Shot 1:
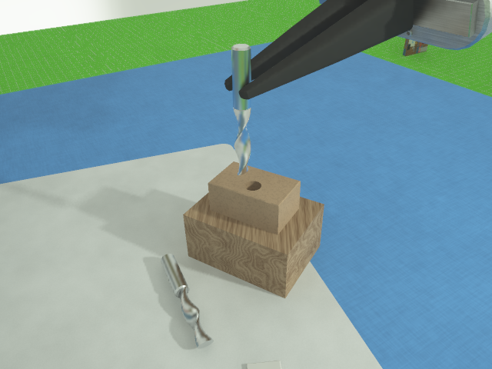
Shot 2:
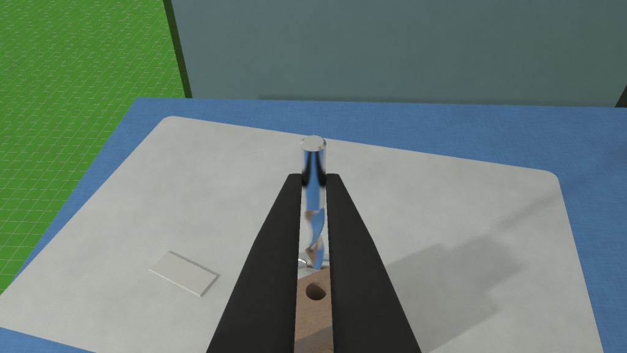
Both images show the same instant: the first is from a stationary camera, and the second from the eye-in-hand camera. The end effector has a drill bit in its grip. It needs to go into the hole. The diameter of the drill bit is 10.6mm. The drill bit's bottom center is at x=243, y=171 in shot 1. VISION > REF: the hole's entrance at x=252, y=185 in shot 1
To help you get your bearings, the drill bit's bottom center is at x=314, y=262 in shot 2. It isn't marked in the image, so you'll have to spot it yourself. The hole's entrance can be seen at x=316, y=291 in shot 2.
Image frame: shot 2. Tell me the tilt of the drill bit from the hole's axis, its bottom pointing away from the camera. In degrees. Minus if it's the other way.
0
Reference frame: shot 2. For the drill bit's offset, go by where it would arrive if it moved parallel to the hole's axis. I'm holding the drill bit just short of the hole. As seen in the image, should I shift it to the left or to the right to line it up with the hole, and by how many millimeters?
To the right, 0.8 mm
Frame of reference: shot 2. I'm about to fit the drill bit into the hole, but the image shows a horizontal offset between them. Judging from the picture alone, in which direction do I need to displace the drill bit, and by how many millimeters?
Right, 0.8 mm.
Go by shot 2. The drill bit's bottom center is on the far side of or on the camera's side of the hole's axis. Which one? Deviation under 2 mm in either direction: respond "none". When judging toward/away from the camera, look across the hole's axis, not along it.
far side
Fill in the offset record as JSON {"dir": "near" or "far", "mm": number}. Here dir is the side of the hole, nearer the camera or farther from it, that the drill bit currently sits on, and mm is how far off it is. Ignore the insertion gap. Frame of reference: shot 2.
{"dir": "far", "mm": 8.0}
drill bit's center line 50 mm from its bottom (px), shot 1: x=241, y=98
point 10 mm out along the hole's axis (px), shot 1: x=252, y=173
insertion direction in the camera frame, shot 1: [0.02, 0.83, 0.55]
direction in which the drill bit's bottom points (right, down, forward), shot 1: [0.02, 0.83, 0.55]
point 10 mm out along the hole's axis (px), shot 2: x=316, y=280
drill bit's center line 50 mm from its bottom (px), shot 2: x=313, y=194
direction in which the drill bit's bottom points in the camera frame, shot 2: [0.01, 0.74, 0.67]
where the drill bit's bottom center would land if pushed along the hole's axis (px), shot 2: x=314, y=278
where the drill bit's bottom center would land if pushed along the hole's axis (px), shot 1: x=243, y=190
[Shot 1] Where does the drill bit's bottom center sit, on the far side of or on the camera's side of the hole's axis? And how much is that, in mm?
camera's side, 5.1 mm
